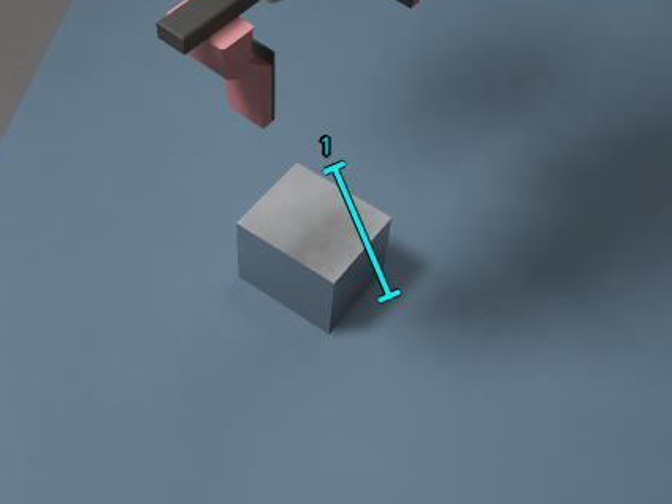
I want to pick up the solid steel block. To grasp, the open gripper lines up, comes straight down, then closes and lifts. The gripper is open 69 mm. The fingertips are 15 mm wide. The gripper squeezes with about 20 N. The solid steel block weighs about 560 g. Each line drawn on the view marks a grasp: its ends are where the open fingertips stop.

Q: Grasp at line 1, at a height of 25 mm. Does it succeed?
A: No.
